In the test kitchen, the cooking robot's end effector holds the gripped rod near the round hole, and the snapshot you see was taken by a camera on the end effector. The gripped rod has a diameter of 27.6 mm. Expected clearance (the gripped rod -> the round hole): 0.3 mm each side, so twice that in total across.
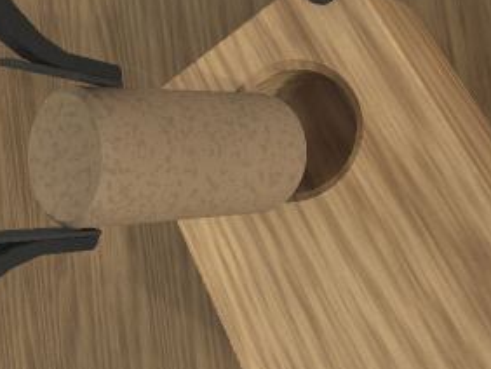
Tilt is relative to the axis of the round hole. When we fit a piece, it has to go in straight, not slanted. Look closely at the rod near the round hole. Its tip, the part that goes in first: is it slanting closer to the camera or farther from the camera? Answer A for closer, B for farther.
A
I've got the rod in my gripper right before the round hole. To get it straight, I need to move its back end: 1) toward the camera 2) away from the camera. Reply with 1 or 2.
1
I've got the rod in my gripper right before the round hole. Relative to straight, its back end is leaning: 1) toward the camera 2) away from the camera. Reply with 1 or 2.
2
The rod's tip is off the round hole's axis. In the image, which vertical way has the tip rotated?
Up
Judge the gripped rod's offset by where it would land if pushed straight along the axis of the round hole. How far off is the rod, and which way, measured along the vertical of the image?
5.3 mm toward the bottom
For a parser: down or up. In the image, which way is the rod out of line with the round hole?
down
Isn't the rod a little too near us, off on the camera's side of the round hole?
No
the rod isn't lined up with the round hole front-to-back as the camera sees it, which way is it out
back, away from the camera
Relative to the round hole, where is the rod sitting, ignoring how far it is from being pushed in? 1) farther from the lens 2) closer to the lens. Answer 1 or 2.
1
